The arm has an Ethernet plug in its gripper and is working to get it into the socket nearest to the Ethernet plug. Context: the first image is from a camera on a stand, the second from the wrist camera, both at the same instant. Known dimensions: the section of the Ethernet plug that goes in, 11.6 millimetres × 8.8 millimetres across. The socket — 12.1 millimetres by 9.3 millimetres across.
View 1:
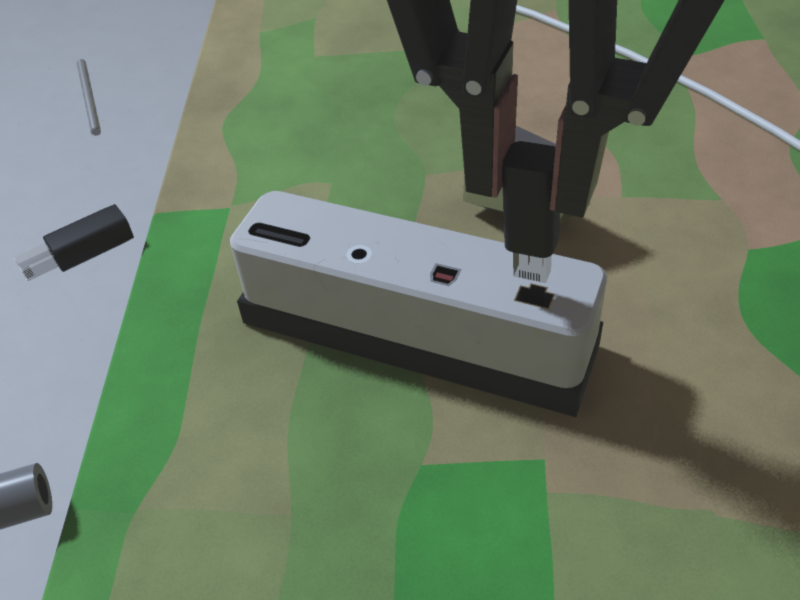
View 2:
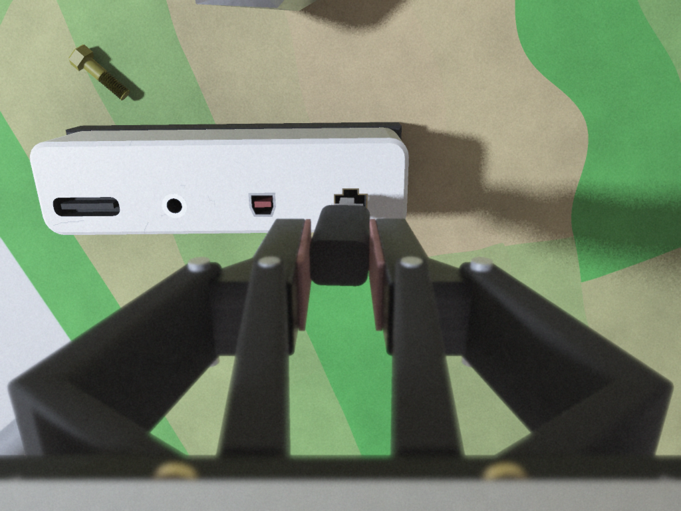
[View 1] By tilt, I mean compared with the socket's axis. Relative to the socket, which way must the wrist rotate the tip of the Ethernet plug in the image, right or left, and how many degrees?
Left, 3 degrees
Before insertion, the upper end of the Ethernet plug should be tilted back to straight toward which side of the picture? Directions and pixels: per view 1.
Right
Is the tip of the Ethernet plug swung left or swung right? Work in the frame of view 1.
It's swung right.
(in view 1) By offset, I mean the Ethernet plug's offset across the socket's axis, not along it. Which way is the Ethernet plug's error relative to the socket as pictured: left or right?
Left
